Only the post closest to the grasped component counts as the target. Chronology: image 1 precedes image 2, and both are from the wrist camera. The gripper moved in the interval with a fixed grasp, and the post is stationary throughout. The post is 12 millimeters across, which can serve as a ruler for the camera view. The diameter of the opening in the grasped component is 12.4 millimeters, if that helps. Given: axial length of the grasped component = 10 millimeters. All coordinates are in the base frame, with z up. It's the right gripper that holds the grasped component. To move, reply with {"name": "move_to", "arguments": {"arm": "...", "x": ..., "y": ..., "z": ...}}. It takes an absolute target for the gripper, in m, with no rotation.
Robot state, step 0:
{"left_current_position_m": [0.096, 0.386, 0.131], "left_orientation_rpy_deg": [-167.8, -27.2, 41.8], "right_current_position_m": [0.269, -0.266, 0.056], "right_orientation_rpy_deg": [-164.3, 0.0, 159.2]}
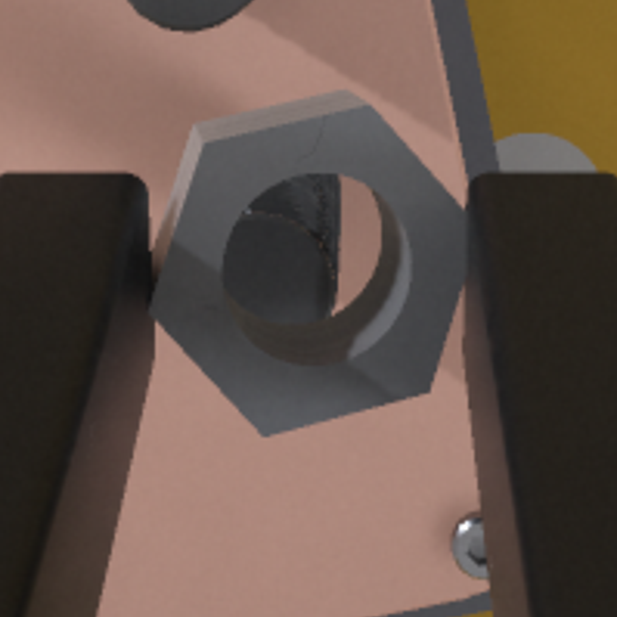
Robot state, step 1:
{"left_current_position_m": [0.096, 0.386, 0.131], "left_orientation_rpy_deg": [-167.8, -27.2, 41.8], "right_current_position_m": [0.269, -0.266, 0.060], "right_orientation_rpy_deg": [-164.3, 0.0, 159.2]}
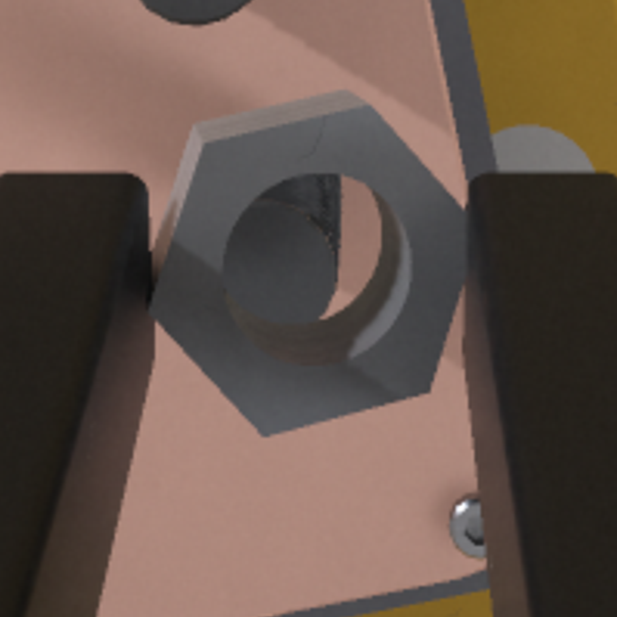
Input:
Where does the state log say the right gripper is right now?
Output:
[0.269, -0.266, 0.060]
